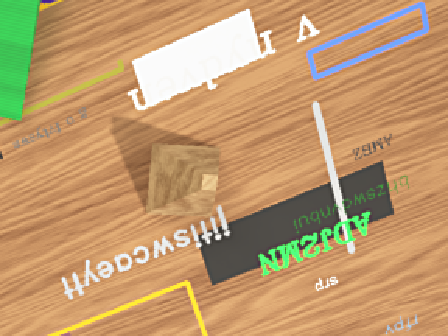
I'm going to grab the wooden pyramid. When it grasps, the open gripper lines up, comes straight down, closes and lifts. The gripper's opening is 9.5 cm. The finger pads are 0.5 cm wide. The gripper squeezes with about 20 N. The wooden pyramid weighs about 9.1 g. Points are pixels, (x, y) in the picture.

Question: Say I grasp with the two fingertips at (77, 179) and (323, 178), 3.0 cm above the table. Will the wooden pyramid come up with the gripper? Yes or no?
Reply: Yes
